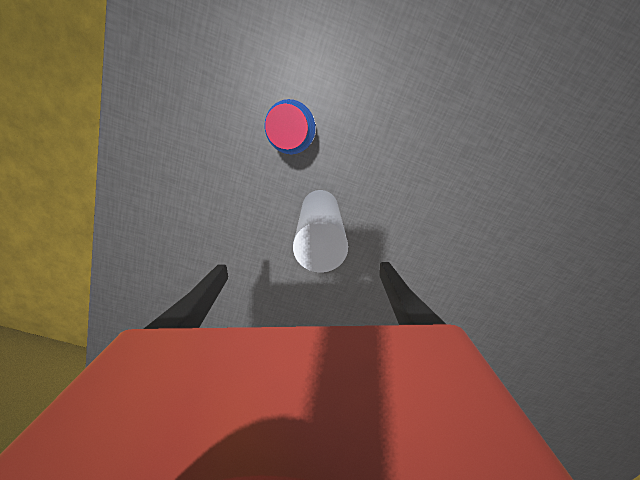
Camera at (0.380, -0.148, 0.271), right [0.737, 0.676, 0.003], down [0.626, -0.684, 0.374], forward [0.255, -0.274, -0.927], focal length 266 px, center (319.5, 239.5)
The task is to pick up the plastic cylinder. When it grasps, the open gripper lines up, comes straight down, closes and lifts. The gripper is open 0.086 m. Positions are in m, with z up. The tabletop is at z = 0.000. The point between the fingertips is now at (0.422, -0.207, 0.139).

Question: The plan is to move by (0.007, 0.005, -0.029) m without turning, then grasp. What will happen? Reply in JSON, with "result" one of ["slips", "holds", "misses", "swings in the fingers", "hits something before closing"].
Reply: {"result": "misses"}
